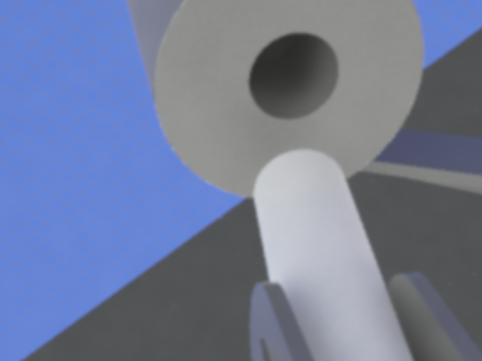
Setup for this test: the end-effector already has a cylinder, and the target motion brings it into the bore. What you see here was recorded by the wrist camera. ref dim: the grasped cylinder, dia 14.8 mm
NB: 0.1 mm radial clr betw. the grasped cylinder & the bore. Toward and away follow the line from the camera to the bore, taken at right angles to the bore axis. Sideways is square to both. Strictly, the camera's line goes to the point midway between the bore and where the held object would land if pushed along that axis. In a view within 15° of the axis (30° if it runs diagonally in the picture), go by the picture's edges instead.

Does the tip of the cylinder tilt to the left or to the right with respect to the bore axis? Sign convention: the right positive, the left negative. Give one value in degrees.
+6
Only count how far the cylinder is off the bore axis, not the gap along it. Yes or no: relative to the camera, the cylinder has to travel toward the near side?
Yes
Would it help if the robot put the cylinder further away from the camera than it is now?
No
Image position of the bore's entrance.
[293, 77]
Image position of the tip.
[297, 184]
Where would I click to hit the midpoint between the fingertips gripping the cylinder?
[325, 306]
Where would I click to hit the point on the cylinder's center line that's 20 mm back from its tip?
[315, 248]
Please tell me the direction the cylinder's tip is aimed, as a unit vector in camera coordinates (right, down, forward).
[0.04, -0.57, 0.82]
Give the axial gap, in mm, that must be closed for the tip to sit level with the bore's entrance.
9 mm
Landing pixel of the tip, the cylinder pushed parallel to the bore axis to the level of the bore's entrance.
[285, 161]
